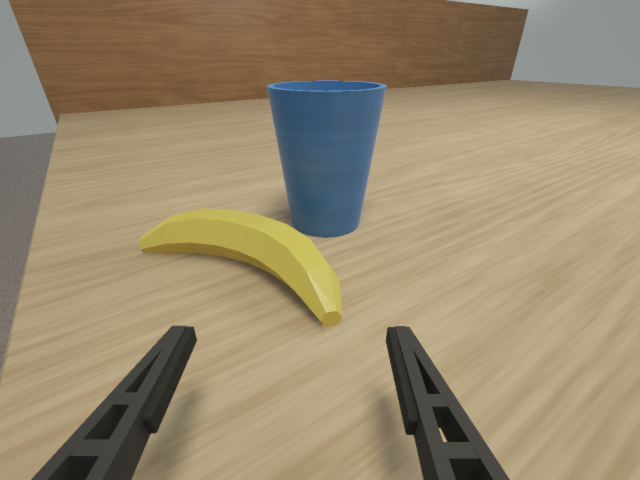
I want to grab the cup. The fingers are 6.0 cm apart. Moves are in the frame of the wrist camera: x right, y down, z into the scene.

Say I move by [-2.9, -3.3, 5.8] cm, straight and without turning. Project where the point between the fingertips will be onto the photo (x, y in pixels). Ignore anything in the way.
[242, 231]

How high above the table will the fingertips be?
3.3 cm

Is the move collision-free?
Yes.

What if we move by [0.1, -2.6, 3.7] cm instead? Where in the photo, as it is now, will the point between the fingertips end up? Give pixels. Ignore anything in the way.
[301, 248]

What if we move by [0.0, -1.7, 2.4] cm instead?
[296, 272]

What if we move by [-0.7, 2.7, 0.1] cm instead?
[270, 416]

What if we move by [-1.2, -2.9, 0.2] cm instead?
[253, 242]
